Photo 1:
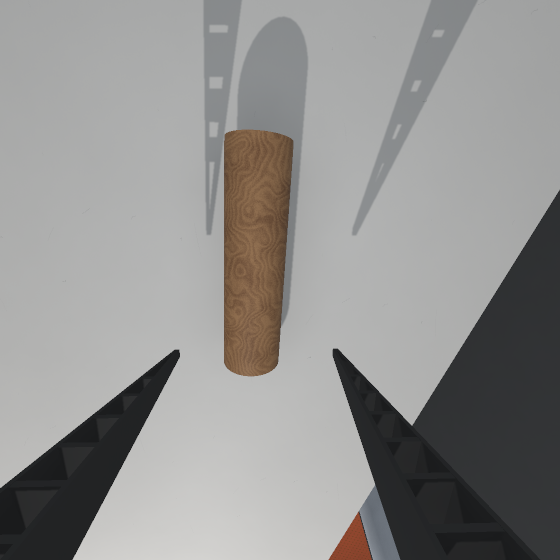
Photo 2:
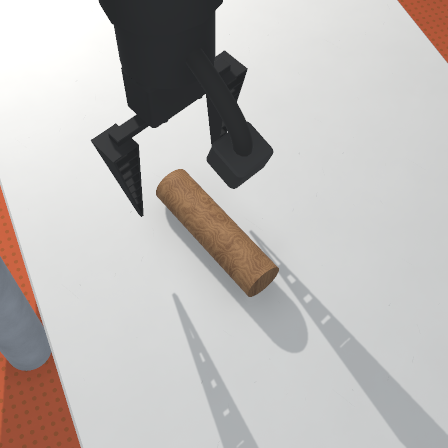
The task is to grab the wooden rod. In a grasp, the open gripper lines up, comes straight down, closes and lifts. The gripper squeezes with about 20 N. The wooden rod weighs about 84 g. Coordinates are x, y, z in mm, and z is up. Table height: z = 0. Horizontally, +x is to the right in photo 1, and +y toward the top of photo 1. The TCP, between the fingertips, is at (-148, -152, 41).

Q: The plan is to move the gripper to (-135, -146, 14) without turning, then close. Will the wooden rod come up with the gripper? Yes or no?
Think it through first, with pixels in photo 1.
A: Open fingertips: (212, 322) and (342, 322)
Their height above the table: 14 mm
Way in: clear.
The fingers overlap it by 22 mm from their tips.
Width at the pads: 36 mm
Once gripped, the pads press on it head-on.
Weight: about 84 g
Center of mass: (255, 262), 42 mm horizontally from the middle of where it's gripped
The pads can hold that.
Answer: Yes

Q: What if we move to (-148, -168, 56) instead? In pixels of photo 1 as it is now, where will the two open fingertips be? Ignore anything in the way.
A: (173, 395) and (336, 393)

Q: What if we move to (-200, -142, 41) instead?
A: (82, 338) and (239, 337)

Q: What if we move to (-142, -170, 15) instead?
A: (204, 354) and (330, 353)

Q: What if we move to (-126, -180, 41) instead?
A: (220, 394) and (364, 392)
